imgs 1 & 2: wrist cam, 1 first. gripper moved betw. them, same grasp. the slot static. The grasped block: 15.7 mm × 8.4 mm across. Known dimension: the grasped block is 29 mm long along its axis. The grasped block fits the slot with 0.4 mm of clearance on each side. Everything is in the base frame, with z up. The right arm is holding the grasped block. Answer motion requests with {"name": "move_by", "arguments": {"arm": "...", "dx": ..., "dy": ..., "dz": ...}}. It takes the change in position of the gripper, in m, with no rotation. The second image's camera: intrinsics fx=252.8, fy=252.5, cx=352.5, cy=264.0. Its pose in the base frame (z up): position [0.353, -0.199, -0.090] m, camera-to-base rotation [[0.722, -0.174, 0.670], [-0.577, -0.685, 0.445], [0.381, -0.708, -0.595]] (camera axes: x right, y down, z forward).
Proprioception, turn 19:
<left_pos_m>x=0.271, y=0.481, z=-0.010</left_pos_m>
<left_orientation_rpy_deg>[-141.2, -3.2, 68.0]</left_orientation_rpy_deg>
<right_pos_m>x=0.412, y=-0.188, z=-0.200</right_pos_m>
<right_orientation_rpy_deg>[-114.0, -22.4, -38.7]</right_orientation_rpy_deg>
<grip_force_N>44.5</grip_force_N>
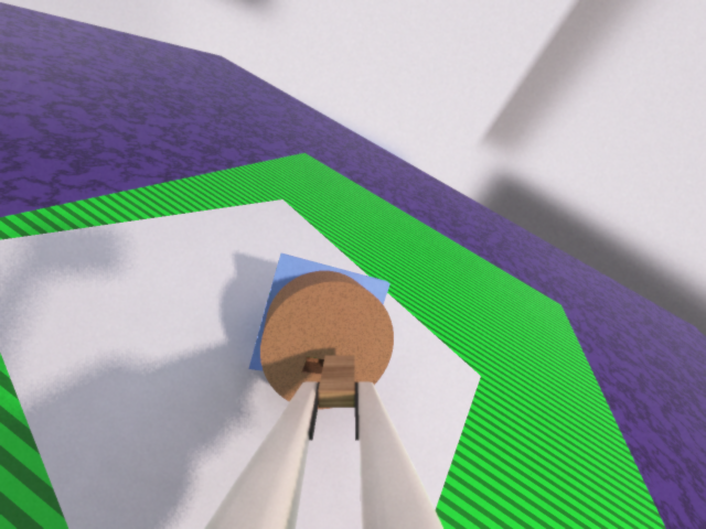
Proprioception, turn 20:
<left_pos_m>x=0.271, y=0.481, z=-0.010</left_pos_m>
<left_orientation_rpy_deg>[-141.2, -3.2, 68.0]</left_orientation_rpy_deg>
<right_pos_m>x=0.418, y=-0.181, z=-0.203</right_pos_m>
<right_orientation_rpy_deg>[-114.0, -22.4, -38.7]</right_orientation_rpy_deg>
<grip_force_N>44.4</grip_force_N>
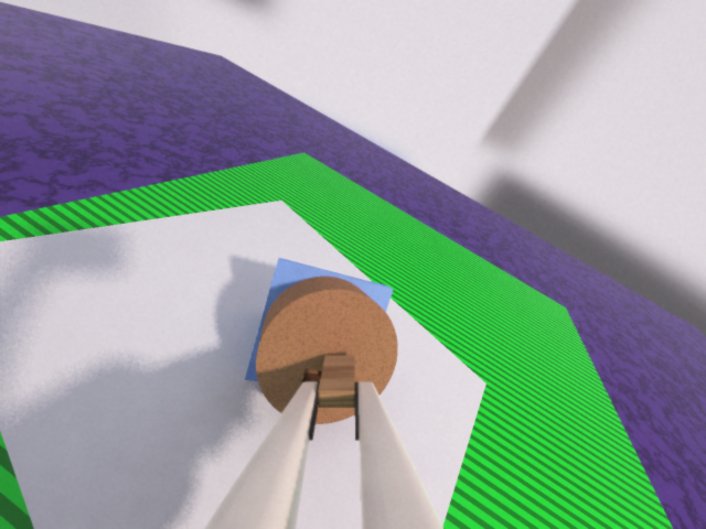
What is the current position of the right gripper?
x=0.418, y=-0.181, z=-0.203
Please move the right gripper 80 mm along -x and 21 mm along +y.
{"name": "move_by", "arguments": {"arm": "right", "dx": -0.080, "dy": 0.021, "dz": 0.000}}
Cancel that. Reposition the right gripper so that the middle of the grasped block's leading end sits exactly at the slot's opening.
{"name": "move_by", "arguments": {"arm": "right", "dx": -0.009, "dy": 0.001, "dz": -0.013}}
